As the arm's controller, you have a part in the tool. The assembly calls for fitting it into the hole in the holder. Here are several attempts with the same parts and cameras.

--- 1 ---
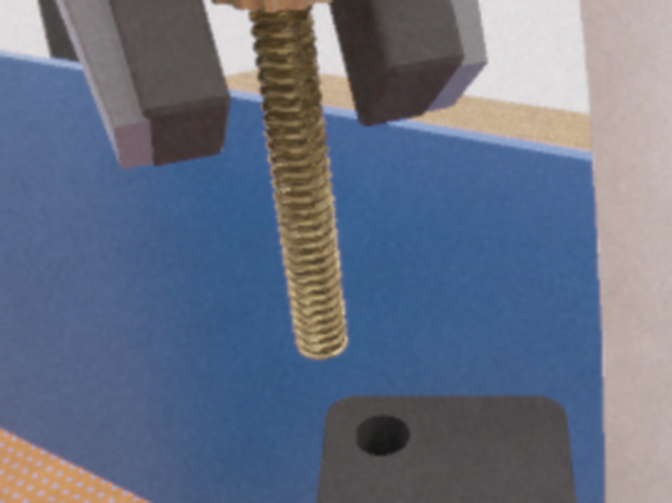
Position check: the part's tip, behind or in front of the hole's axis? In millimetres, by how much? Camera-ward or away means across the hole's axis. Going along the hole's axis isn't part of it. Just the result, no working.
10.3 mm behind
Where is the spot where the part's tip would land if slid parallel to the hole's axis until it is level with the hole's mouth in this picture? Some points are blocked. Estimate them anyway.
x=326, y=378

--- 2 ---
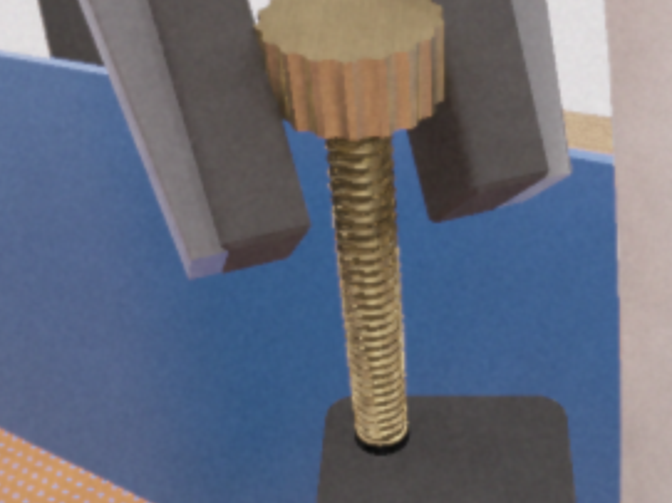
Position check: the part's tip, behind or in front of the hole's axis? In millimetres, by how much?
0.0 mm
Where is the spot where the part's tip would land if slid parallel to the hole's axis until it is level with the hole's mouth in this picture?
x=382, y=435

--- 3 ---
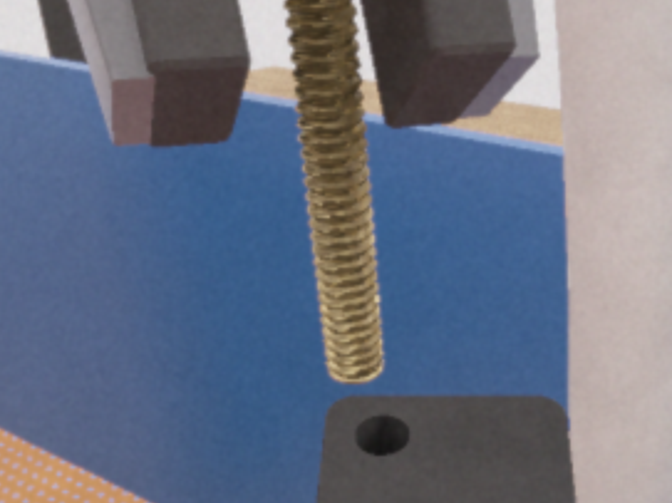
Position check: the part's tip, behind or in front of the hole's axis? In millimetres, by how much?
0.8 mm in front
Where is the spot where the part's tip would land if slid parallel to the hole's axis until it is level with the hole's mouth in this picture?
x=363, y=441

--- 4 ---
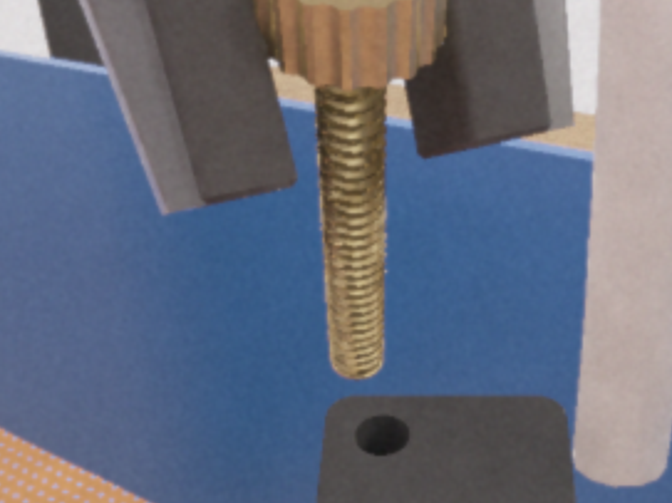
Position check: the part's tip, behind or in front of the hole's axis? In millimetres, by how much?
4.2 mm behind
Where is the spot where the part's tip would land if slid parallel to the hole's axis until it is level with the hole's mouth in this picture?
x=362, y=410

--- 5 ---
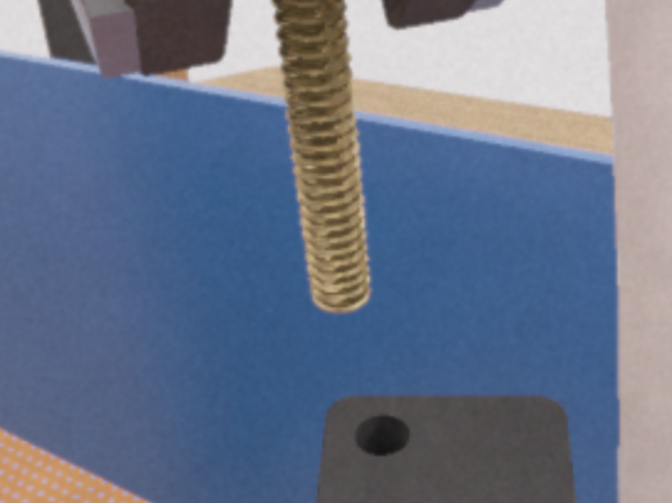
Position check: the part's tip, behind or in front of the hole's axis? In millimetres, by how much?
2.3 mm behind
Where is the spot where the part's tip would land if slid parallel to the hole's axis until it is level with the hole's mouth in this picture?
x=355, y=423

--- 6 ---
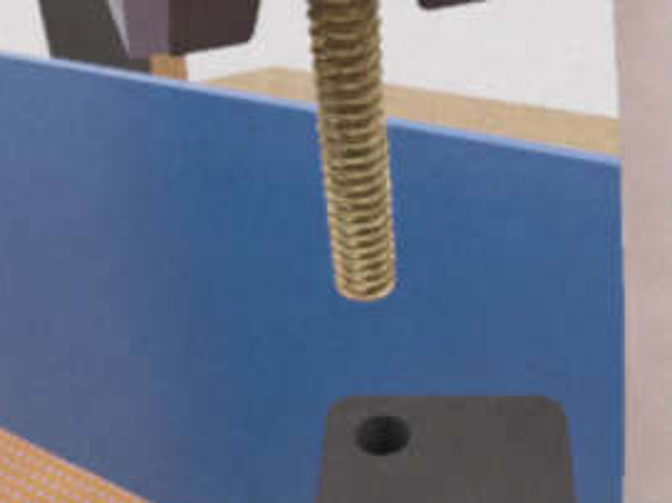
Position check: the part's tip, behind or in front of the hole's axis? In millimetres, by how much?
1.9 mm behind
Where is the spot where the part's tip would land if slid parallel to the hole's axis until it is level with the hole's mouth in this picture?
x=377, y=423

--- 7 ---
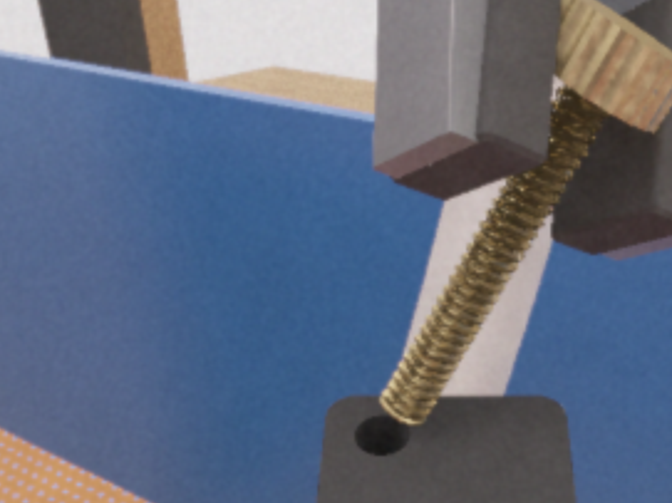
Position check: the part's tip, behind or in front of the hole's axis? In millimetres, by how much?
2.2 mm behind
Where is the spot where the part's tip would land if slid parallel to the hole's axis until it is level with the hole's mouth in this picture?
x=402, y=419
